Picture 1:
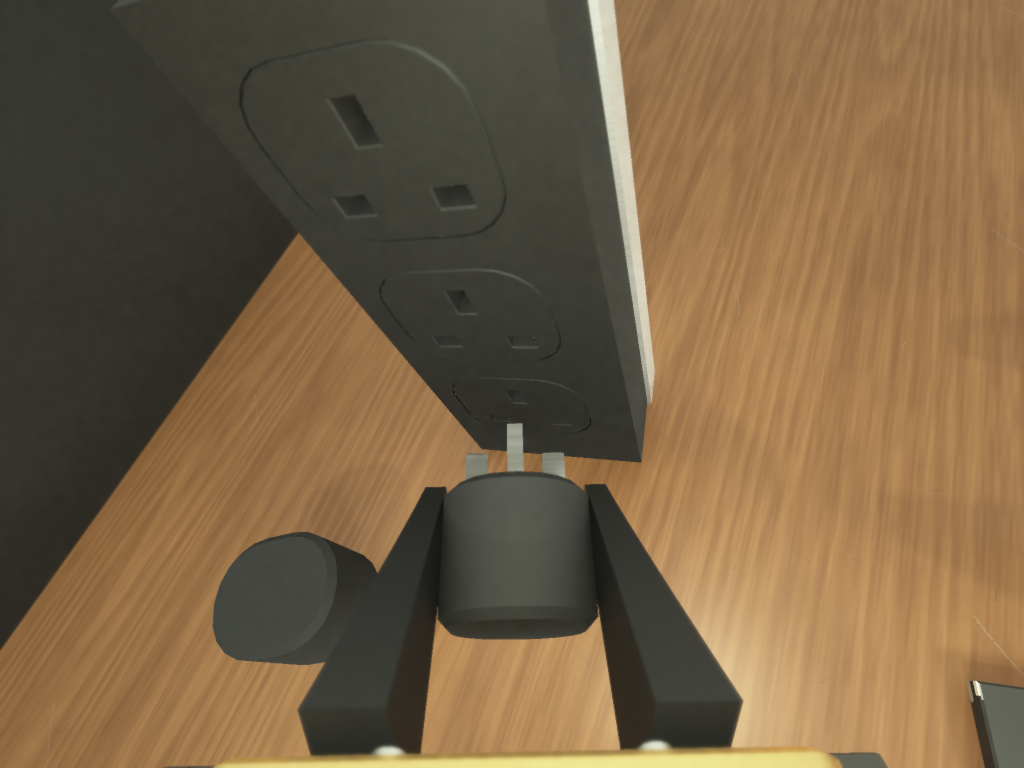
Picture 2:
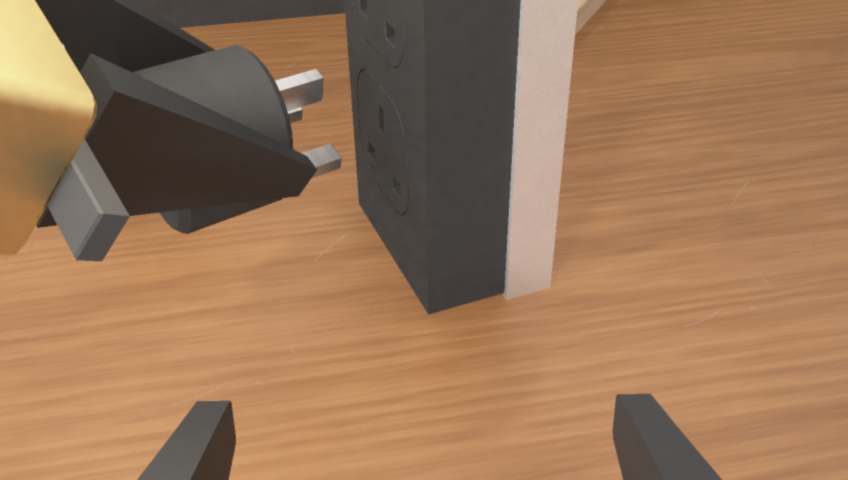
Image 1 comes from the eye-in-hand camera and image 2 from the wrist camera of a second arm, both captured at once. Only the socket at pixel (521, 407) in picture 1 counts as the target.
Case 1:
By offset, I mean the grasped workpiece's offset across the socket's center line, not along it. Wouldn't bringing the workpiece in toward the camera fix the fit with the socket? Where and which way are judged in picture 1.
No
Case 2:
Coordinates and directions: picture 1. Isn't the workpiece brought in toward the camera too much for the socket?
Yes
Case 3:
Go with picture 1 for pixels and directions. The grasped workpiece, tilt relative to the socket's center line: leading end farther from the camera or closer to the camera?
Farther
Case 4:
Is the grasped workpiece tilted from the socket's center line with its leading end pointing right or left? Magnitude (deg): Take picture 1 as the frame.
12° left
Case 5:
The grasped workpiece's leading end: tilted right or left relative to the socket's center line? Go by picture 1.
Left
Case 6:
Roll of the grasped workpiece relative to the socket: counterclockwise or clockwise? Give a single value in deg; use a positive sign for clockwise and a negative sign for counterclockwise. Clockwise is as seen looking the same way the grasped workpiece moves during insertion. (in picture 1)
16
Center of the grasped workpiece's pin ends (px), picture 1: (514, 441)
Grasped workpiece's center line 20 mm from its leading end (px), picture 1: (516, 511)
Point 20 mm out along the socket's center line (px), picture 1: (509, 464)
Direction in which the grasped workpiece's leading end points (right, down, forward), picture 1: [-0.02, -0.86, 0.52]
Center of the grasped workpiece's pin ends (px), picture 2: (318, 105)
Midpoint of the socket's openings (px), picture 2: (381, 141)
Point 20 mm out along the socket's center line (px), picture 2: (318, 155)
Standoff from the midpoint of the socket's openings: 20.4 mm
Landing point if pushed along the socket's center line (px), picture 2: (388, 91)
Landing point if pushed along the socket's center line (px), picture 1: (528, 377)
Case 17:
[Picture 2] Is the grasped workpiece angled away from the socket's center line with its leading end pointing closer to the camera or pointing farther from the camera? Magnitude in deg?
11° farther
